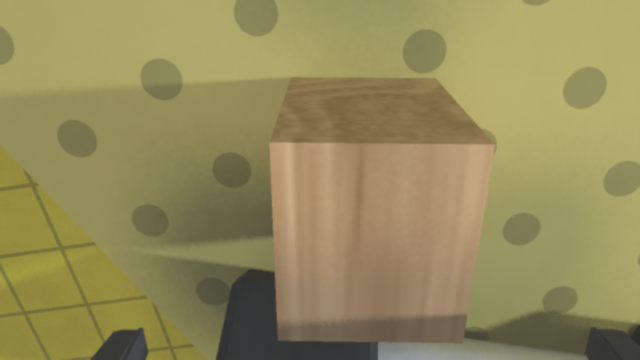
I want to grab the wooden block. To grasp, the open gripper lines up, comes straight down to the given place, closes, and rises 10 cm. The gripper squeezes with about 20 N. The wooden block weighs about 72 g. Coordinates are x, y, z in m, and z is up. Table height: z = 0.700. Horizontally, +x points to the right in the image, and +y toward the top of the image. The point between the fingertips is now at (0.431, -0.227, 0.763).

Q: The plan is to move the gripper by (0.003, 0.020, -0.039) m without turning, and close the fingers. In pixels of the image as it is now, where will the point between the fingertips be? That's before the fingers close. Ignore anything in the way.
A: (368, 181)

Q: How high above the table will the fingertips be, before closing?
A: 0.025 m

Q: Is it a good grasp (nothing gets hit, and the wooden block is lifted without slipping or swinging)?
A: Yes

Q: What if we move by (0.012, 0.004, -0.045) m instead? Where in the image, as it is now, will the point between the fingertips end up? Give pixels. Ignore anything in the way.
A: (397, 222)
